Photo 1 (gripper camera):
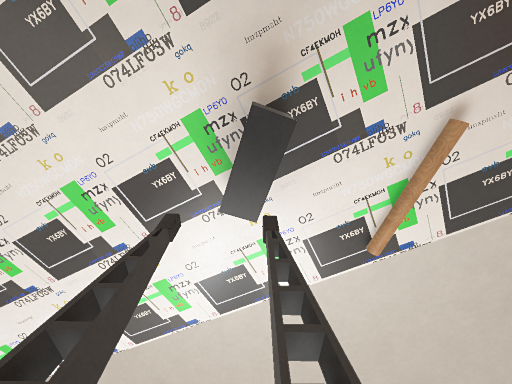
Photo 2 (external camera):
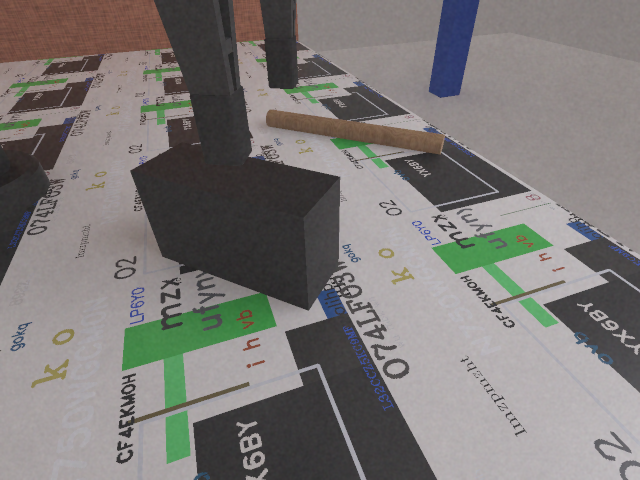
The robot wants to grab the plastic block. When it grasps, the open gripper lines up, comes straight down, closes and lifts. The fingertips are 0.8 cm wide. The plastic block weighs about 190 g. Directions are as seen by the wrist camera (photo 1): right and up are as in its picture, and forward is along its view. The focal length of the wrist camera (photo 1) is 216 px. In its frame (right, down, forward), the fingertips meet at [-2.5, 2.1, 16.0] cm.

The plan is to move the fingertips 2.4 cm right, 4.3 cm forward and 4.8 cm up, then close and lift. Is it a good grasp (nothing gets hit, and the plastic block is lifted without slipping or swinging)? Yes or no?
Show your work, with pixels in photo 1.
Open fingertips: [222, 162] and [286, 164]
Their height above the table: 3.6 cm
Way in: clear.
The fingers overlap it by 2.1 cm from their tips.
Width at the pads: 4.1 cm
Once gripped, the pads press on it about 15° from head-on.
Weight: about 190 g
Center of mass: [254, 160], 0.0 cm horizontally from the middle of where it's gripped
The pads can hold that.
Answer: Yes
